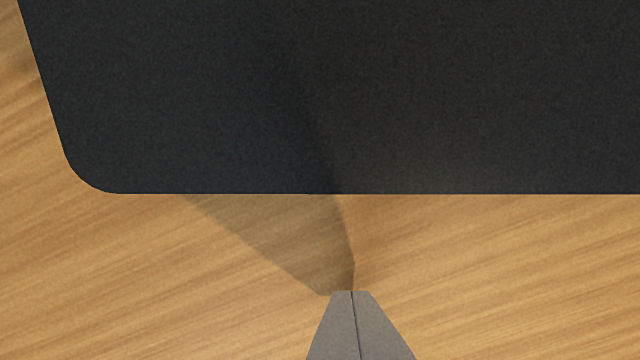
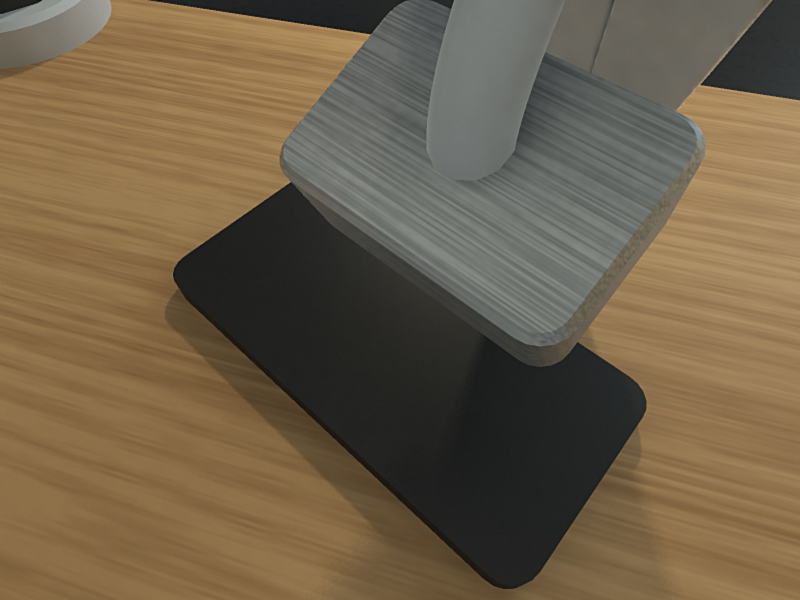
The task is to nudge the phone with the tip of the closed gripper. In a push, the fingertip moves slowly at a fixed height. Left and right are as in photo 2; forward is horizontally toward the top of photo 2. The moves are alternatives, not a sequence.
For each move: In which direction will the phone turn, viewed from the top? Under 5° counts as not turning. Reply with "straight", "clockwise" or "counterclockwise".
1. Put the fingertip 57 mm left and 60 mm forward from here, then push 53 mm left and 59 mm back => counterclockwise
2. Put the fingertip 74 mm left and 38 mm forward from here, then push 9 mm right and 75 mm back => counterclockwise
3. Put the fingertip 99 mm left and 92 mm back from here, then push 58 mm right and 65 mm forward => straight
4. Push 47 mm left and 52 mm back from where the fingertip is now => clockwise
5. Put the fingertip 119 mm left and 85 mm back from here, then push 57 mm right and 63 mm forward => clockwise
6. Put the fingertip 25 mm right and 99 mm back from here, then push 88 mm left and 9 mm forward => clockwise
